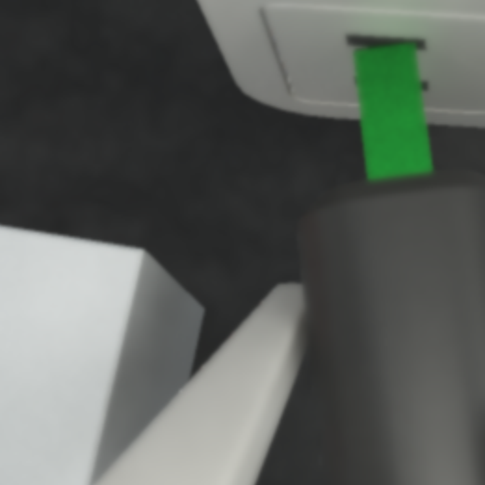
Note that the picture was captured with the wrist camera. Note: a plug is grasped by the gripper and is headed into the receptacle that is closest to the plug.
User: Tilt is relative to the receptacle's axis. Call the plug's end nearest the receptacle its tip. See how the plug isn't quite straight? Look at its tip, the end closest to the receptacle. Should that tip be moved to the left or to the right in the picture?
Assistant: Right

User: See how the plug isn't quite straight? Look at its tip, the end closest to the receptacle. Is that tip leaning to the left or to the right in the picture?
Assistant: Left

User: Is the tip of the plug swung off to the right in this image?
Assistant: No.
